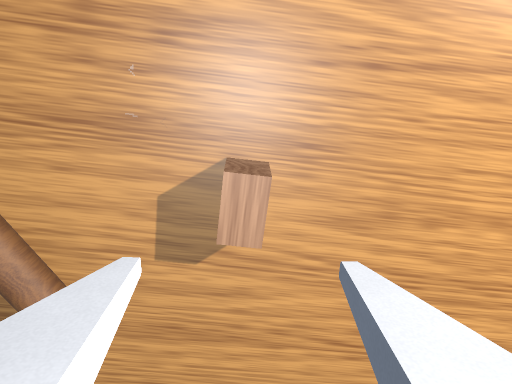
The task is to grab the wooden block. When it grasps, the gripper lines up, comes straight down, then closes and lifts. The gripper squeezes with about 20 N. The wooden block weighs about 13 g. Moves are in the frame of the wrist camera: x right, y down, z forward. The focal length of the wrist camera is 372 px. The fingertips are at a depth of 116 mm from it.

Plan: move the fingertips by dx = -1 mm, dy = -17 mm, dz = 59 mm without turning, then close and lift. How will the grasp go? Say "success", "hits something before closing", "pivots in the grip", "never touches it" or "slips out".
success

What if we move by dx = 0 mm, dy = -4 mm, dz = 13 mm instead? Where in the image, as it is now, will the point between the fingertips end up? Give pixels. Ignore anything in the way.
(242, 247)

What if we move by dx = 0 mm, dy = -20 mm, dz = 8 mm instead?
(242, 201)

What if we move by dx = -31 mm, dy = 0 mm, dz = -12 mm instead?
(127, 275)

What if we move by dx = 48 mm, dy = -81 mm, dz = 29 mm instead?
(367, 43)

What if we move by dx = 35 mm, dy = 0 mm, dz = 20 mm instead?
(338, 256)

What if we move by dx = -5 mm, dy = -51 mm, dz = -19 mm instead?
(218, 86)

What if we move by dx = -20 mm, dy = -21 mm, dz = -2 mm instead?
(174, 199)
